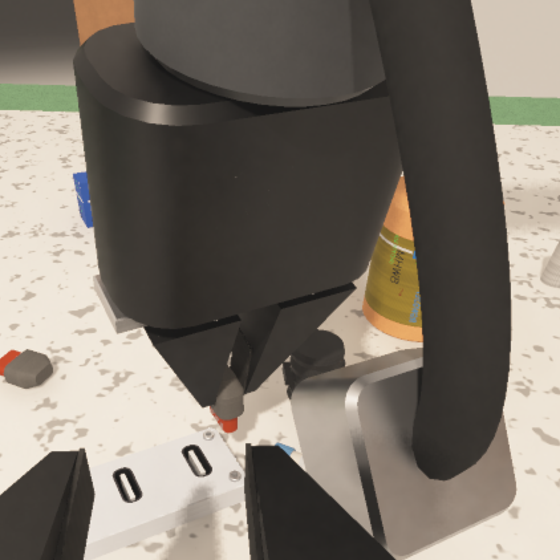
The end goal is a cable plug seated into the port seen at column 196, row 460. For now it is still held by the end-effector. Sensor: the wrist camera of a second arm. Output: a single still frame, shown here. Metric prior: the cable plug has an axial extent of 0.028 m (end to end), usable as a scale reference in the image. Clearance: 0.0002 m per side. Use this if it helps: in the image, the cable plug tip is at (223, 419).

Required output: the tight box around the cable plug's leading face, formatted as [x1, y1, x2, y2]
[210, 405, 237, 433]
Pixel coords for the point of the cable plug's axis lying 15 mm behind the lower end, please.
(222, 393)
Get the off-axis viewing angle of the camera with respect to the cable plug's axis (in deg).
46
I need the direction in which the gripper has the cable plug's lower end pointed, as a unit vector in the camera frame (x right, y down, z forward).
[0.03, 0.72, 0.70]
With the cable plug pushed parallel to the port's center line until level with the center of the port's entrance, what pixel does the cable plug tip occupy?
(223, 444)
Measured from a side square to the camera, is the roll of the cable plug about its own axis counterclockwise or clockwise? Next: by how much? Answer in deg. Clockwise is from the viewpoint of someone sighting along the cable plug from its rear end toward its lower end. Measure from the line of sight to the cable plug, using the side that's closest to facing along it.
24 degrees counterclockwise
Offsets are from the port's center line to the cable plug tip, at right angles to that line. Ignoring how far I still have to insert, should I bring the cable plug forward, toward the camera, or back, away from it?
I should bring it forward.
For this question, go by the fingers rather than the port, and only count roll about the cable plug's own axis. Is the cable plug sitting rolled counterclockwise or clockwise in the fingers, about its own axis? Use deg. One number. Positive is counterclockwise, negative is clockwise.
0
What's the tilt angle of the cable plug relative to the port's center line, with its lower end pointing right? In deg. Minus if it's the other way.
+2
